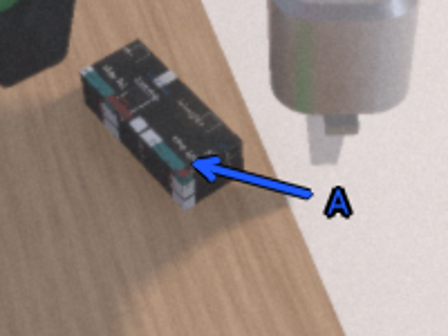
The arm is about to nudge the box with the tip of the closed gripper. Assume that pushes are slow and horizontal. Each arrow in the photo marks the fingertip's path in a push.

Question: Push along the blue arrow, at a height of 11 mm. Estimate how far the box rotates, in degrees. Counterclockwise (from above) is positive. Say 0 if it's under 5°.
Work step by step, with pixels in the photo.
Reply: The push goes from (308, 194) to (197, 164).
In the photo, it goes mostly left.
The center of mass is at (160, 121).
The push's line passes below the center of mass.
Pushing left, below the center of mass, turns it clockwise.
Answer: -9
